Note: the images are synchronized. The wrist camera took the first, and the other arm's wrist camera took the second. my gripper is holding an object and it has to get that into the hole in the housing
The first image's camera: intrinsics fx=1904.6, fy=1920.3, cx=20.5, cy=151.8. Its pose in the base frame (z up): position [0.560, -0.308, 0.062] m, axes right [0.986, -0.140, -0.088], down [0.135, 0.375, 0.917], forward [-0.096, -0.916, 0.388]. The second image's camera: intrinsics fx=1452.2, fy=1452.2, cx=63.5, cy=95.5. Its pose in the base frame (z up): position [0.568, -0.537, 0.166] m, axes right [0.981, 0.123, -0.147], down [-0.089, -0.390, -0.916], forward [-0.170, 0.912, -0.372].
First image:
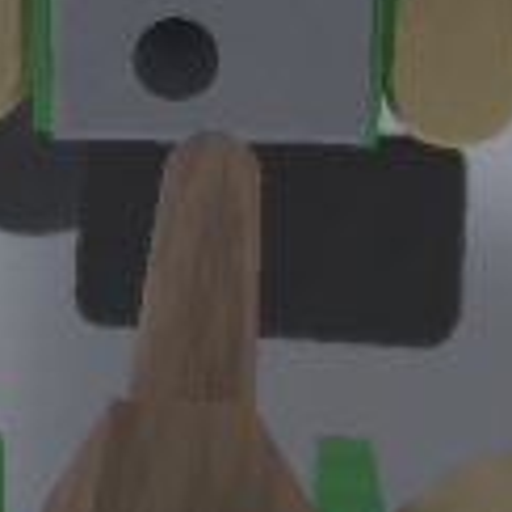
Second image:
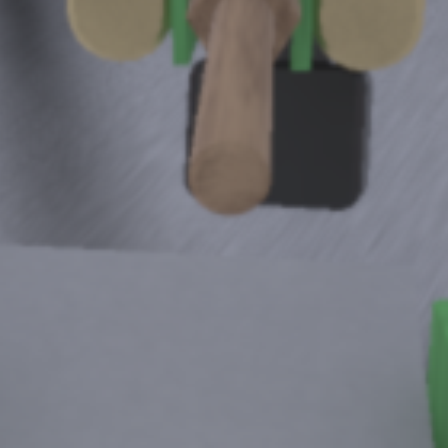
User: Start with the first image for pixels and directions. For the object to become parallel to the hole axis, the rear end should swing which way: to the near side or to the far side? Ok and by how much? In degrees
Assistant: 1° to the far side
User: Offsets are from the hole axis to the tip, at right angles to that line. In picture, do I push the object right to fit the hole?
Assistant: No
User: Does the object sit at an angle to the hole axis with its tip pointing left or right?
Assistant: Right
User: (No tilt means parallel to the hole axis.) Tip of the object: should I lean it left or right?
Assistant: Left.
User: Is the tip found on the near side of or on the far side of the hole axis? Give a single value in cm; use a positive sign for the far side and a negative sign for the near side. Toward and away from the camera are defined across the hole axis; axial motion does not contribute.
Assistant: 0.00
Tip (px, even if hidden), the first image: (212, 174)
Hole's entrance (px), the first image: (176, 59)
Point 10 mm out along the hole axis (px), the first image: (173, 96)
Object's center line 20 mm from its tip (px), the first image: (201, 286)
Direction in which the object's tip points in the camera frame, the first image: [0.13, -0.32, 0.94]
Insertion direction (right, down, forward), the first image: [0.09, -0.33, 0.94]
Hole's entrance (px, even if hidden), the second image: (154, 348)
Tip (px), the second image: (228, 181)
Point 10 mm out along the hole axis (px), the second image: (170, 277)
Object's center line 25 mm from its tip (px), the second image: (237, 81)
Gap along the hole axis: 2.71 cm
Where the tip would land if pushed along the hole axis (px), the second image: (200, 350)
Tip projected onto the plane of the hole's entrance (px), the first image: (212, 60)
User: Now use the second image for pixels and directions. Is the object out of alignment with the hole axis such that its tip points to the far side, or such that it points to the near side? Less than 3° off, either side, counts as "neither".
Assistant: neither
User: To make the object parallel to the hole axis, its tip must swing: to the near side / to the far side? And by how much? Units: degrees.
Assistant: 1° to the far side
